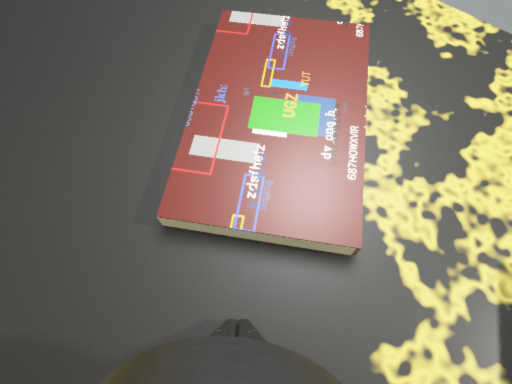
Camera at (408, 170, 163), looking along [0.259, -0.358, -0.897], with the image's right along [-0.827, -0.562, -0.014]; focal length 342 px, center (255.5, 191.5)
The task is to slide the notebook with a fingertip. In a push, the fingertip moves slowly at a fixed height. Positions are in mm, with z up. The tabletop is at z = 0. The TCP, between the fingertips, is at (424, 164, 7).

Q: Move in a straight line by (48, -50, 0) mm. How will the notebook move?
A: It slides, and turns clockwise by about 10° (seen from above).

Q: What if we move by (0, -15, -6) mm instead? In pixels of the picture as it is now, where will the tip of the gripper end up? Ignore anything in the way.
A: (257, 296)

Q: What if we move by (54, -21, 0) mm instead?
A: (173, 219)
